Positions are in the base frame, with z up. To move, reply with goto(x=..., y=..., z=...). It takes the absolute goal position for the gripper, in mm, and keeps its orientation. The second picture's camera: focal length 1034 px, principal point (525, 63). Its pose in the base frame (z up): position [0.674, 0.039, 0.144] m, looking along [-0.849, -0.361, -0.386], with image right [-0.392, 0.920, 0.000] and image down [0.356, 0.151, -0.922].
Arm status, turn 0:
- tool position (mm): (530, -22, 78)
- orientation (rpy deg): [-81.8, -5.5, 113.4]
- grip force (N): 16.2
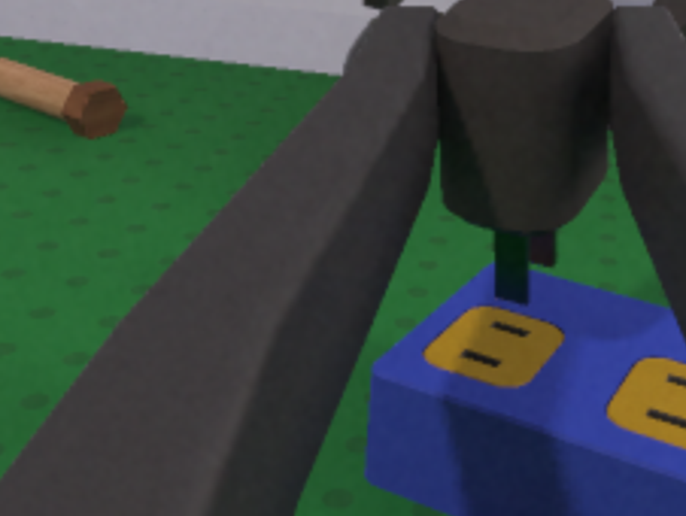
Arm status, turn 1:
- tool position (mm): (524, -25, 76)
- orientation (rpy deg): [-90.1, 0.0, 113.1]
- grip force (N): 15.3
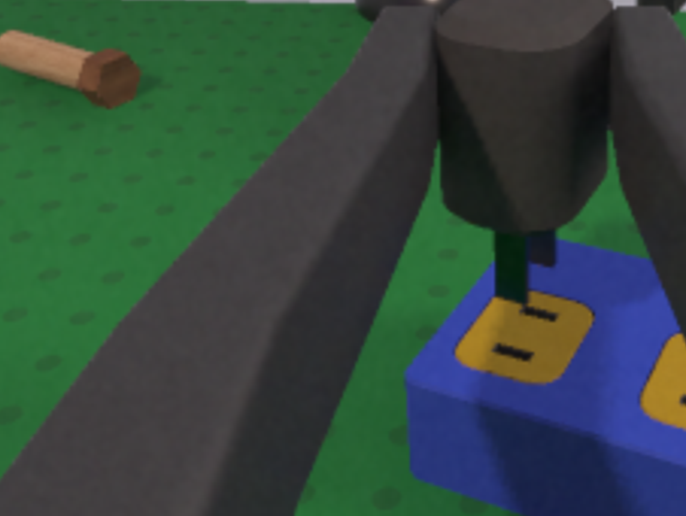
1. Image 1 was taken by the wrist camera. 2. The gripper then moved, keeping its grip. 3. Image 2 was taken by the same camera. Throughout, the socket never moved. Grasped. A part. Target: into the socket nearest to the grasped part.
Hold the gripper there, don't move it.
goto(x=524, y=-25, z=76)
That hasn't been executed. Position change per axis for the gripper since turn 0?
(-6, -3, -2)
